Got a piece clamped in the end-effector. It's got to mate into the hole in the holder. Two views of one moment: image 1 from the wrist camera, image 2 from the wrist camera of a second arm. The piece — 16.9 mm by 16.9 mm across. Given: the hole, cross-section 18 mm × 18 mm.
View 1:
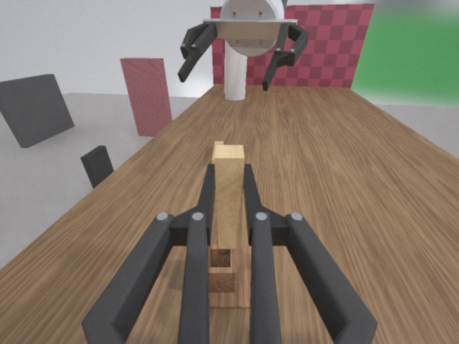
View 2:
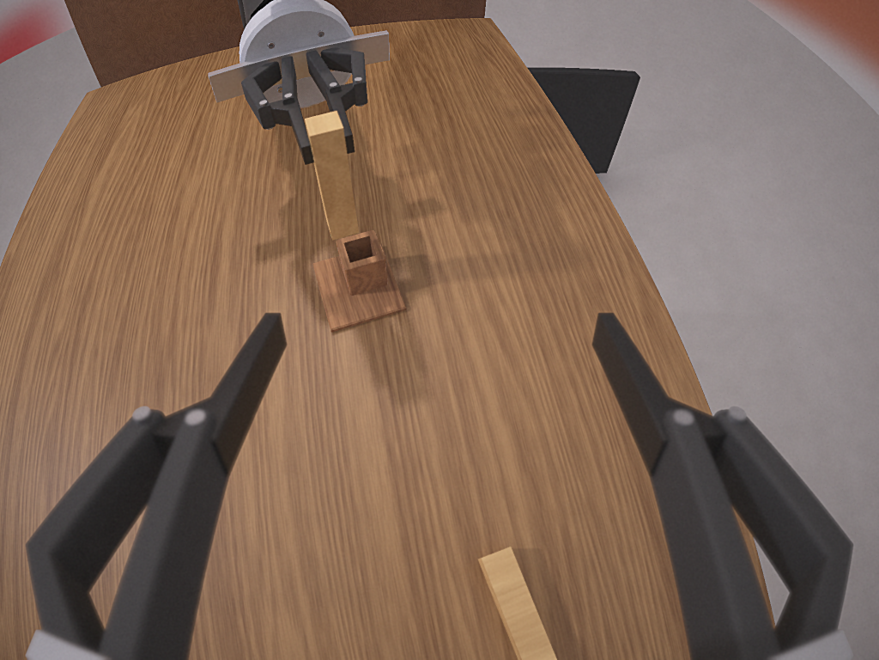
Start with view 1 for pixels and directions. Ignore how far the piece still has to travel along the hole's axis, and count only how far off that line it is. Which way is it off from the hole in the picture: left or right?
Right
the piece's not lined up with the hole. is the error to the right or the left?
to the right
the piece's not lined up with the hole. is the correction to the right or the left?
to the left
